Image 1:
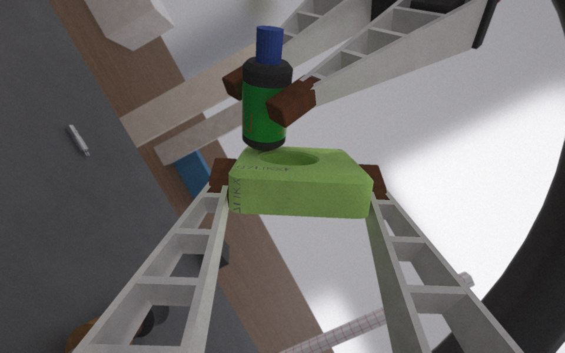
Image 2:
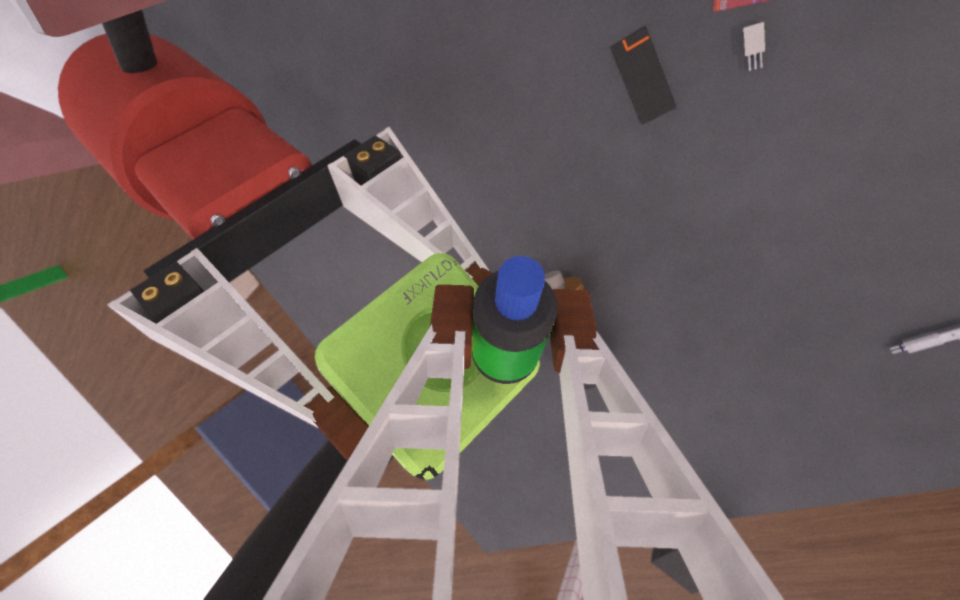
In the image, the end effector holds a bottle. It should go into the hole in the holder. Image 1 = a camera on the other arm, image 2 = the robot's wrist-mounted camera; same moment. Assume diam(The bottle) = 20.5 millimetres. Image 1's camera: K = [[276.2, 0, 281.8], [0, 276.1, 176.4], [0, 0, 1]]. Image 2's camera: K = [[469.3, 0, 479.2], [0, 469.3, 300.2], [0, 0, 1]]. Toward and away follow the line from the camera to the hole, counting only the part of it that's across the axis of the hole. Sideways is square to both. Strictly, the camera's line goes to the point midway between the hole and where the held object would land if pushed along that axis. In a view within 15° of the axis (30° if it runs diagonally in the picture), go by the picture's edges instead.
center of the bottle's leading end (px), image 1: (263, 141)
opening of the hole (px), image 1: (288, 157)
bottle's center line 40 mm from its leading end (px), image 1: (268, 53)
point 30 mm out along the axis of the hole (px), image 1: (293, 85)
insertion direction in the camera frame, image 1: [-0.05, 0.95, 0.30]
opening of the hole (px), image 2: (445, 347)
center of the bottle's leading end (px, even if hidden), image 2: (505, 353)
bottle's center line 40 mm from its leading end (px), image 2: (517, 294)
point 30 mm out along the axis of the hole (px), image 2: (471, 329)
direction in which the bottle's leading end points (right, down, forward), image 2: [-0.03, 0.44, 0.90]
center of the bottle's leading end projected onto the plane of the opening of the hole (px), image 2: (501, 355)
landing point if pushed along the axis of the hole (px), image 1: (263, 149)
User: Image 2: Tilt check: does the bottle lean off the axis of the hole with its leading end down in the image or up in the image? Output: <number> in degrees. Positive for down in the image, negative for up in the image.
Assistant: 17.6
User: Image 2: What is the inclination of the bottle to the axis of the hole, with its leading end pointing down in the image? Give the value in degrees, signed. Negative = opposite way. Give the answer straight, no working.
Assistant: 17.6
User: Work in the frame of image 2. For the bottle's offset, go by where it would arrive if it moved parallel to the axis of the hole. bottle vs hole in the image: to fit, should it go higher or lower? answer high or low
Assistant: high
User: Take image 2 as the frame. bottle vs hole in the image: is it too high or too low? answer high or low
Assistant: low
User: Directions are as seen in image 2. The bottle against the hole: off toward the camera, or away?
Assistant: away
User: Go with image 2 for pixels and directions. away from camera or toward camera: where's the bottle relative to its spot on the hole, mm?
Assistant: away from camera, 15.1 mm
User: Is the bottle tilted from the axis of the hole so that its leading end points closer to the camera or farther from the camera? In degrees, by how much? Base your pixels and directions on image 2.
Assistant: farther, 7.5°
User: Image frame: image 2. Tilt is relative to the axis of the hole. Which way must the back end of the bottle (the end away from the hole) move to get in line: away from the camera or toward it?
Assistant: Away from the camera
